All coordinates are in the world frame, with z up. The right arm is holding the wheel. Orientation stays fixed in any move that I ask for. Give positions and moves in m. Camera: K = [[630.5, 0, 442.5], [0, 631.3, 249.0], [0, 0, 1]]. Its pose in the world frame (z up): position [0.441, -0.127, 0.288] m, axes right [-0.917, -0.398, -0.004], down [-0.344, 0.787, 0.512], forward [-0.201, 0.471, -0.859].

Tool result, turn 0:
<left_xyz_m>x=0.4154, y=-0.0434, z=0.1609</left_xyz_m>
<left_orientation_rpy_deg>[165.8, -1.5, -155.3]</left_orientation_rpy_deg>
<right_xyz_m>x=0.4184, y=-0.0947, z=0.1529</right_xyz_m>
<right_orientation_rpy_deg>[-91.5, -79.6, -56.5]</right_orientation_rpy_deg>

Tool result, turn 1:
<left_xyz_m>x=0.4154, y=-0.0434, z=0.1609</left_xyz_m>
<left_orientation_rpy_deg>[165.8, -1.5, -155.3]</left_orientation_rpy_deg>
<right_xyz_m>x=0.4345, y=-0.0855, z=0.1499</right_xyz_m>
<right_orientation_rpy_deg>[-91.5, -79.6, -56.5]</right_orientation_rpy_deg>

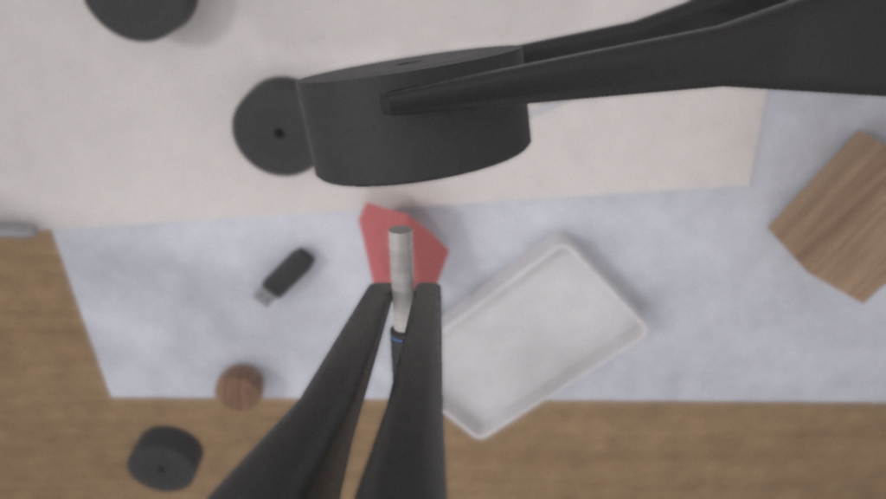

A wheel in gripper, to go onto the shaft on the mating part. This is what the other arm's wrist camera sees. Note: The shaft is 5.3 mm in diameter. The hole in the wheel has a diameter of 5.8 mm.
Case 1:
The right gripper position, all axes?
x=0.4345, y=-0.0855, z=0.1499
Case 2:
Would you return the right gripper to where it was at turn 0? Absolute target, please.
x=0.4184, y=-0.0947, z=0.1529
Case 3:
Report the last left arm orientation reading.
[165.8, -1.5, -155.3]
